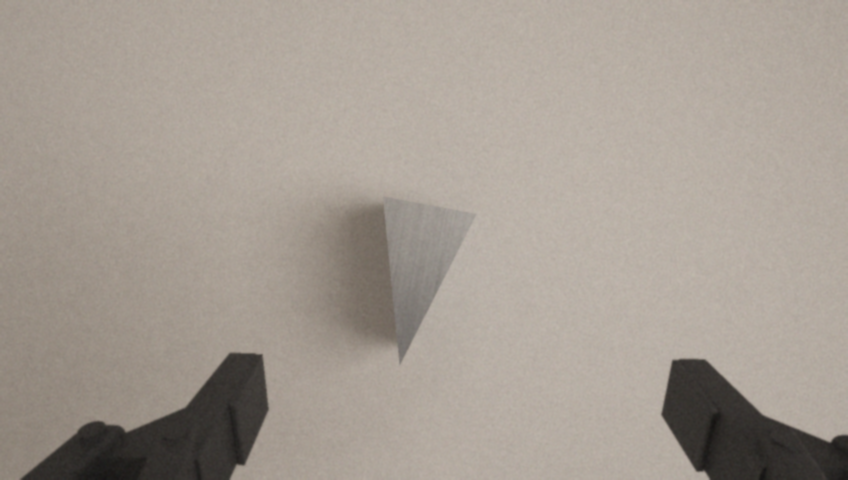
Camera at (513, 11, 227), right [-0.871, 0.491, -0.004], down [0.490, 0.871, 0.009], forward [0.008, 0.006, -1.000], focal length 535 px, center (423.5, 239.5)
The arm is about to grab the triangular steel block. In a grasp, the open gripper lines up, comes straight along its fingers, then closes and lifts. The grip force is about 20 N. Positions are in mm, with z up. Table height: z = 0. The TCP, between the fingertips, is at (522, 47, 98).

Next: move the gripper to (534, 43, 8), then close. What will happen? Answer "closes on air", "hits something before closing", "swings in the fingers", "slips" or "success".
success

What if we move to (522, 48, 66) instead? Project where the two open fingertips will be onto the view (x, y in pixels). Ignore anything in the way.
(301, 356) and (619, 361)

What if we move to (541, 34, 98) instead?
(172, 375) and (571, 380)

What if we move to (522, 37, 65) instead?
(284, 324) and (601, 328)

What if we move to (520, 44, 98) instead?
(269, 369) and (668, 374)

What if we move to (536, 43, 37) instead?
(278, 344) and (549, 347)

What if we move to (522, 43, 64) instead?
(294, 341) and (609, 345)

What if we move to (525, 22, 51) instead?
(263, 280) and (556, 284)

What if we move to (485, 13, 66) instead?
(350, 196) and (671, 200)
